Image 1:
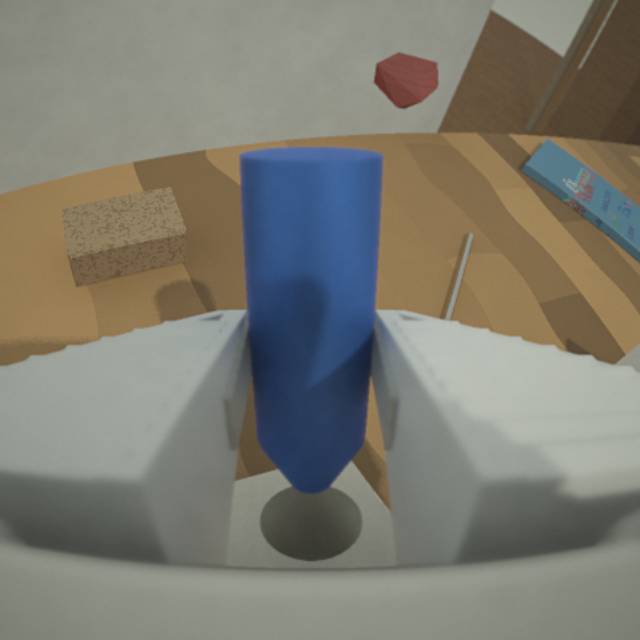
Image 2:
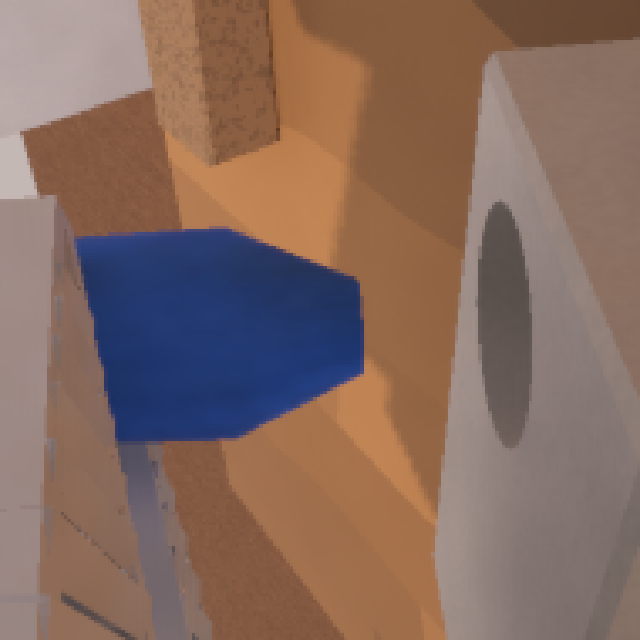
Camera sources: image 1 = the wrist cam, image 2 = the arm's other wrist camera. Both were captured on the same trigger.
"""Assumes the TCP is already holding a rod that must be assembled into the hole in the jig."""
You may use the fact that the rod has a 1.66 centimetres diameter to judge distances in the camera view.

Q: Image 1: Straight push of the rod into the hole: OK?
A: Yes. It's lined up and straight, so push it straight in.
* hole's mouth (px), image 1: [311, 519]
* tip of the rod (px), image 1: [311, 477]
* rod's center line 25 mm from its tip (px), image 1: [311, 345]
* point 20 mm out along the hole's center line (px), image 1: [312, 434]
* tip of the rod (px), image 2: [360, 326]
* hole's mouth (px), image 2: [501, 325]
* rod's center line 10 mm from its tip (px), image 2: [230, 333]
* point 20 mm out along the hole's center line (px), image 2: [234, 337]
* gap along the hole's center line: 10 mm
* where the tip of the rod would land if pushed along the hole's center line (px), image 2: [500, 320]
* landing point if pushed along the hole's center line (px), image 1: [310, 517]
